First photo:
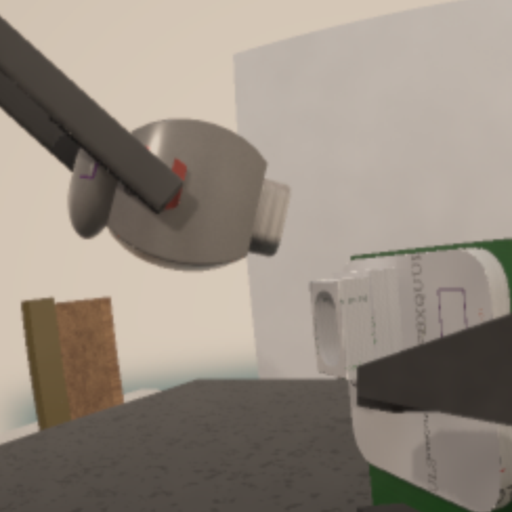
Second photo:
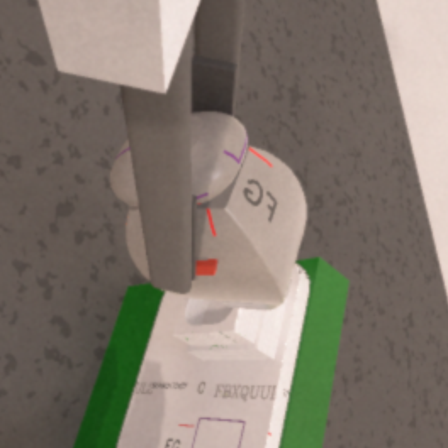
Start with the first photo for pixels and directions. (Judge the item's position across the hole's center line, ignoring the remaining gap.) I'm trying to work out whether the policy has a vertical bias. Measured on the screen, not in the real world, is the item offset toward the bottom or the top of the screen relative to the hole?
Top
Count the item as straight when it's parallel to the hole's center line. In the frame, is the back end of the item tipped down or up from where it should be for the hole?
up
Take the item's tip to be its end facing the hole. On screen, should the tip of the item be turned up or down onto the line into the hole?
up
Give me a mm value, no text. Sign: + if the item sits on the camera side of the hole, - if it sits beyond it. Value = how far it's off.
5
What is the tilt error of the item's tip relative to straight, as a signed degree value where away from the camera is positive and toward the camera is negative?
-8°
